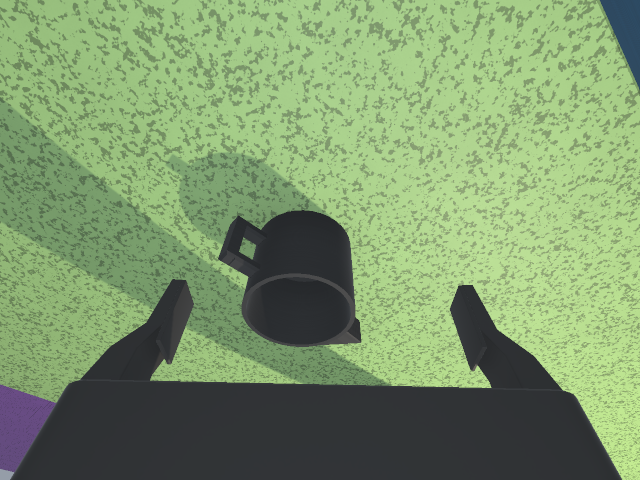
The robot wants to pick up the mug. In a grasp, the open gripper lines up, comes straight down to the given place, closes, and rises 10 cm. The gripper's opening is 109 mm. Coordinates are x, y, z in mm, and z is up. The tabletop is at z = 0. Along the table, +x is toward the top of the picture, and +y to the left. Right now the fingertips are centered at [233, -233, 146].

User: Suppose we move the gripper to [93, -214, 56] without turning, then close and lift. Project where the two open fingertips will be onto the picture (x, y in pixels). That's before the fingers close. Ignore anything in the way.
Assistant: [238, 324] and [364, 326]

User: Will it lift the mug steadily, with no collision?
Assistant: No.

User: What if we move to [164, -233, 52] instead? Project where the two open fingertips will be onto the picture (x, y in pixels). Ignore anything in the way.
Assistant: [250, 260] and [396, 263]

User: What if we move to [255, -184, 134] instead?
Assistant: [68, 231] and [337, 236]

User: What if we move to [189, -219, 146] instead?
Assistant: [184, 351] and [404, 356]

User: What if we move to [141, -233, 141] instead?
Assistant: [229, 391] and [413, 395]
